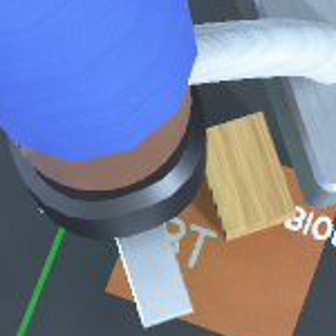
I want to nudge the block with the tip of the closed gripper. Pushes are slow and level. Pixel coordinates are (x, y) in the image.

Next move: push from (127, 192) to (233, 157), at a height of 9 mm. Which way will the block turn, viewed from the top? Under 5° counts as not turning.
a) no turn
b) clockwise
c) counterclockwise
b
